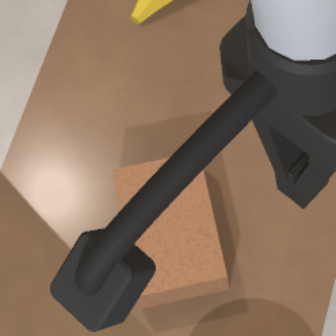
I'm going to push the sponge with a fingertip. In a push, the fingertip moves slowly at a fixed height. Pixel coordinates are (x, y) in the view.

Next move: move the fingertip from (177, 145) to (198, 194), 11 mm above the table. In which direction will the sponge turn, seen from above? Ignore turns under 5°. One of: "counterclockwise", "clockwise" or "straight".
clockwise

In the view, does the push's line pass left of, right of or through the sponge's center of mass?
Right of it

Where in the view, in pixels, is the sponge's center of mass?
(170, 229)

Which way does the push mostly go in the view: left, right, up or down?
down
